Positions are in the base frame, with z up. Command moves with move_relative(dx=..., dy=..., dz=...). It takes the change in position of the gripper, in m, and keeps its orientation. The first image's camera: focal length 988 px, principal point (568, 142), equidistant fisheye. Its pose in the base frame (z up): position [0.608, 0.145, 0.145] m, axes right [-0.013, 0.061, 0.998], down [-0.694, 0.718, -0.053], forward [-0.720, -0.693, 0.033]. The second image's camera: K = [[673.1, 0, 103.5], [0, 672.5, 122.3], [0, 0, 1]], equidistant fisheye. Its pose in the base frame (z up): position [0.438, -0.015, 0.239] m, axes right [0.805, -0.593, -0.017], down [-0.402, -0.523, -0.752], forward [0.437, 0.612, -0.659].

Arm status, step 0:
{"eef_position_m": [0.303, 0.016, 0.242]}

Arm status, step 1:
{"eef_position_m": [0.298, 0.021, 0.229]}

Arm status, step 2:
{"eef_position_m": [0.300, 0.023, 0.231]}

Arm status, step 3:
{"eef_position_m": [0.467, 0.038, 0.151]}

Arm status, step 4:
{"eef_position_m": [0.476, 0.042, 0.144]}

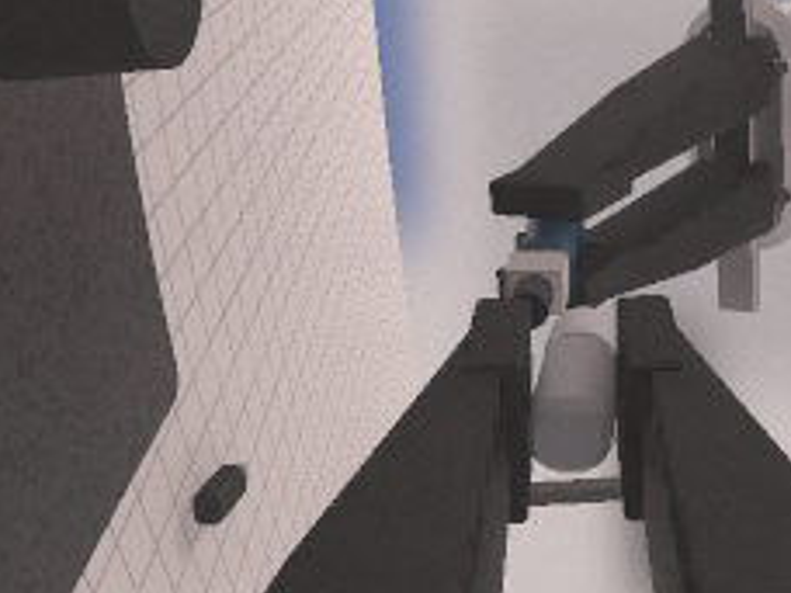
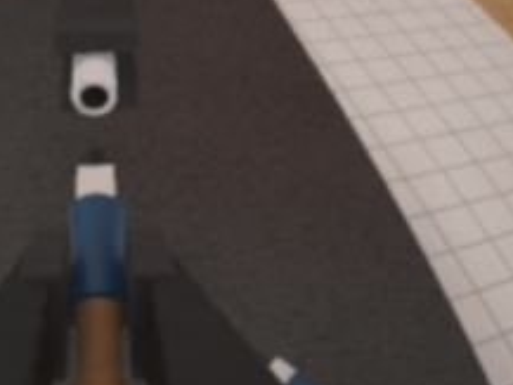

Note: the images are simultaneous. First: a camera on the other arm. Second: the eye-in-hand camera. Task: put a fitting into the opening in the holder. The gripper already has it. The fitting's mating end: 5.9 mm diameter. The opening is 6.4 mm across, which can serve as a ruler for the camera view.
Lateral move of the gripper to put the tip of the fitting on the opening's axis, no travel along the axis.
move_relative(dx=0.001, dy=0.001, dz=0.009)
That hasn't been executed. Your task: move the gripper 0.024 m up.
move_relative(dx=0.000, dy=0.000, dz=0.024)
